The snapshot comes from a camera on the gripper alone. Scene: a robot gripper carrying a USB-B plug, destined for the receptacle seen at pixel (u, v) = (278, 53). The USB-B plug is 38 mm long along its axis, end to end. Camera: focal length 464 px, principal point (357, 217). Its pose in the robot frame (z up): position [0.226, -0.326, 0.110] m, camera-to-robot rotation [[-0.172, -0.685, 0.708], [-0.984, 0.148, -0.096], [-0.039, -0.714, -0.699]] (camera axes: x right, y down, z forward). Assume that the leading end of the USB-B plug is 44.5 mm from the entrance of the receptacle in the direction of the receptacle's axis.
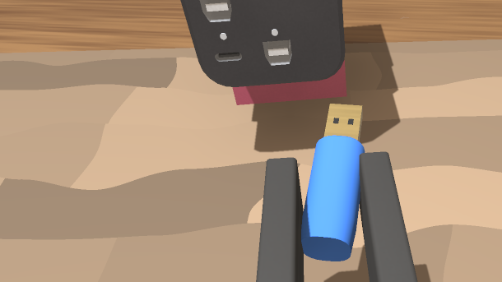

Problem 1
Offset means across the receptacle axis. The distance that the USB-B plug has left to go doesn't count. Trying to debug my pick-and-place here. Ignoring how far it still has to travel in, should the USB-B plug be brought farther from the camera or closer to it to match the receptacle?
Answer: Farther
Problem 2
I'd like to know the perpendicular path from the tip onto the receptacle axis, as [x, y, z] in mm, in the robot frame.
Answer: [1.6, 19.2, -2.9]
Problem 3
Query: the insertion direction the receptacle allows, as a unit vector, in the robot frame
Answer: [1.00, -0.08, 0.00]
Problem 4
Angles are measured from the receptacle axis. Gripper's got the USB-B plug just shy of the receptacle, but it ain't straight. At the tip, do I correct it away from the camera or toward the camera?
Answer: Away
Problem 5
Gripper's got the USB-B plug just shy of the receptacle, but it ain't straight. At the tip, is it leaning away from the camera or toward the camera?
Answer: Toward
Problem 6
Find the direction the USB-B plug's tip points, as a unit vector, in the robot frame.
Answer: [0.93, -0.28, 0.26]
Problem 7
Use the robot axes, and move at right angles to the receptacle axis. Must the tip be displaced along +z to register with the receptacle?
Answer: No
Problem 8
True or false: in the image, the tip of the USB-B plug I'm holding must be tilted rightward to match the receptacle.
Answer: False
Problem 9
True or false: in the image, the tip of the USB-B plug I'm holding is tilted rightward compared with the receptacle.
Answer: True
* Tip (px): (346, 114)
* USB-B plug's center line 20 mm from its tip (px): (336, 178)
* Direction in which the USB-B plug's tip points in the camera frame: [0.10, -0.86, 0.50]
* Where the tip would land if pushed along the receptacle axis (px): (336, 39)
